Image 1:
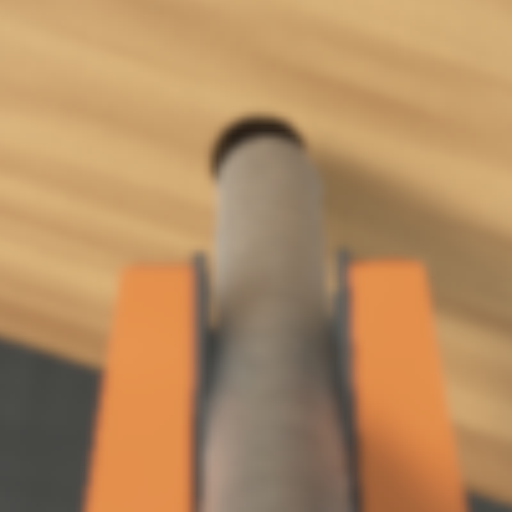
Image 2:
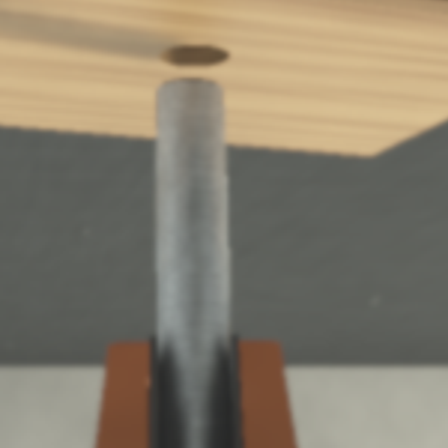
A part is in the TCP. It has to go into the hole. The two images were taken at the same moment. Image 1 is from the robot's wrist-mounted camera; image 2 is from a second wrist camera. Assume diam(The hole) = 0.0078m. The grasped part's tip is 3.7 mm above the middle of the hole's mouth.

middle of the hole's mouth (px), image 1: [260, 162]
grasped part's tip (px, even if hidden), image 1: [268, 184]
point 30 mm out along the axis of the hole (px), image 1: [262, 310]
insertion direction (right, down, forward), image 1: [0.00, -0.28, 0.96]
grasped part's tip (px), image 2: [190, 87]
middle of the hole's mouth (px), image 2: [194, 56]
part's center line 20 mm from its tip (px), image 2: [192, 268]
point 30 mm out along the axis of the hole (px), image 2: [199, 329]
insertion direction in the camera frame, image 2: [-0.01, -0.98, 0.17]
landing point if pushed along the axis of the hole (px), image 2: [189, 54]
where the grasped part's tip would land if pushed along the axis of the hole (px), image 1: [268, 169]

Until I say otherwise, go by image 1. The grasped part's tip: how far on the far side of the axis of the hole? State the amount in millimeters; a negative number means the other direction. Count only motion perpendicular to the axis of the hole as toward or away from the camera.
0.5

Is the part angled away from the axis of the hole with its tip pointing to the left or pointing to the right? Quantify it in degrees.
0°

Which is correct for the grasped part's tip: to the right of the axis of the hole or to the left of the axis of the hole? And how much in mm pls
0.6 mm right
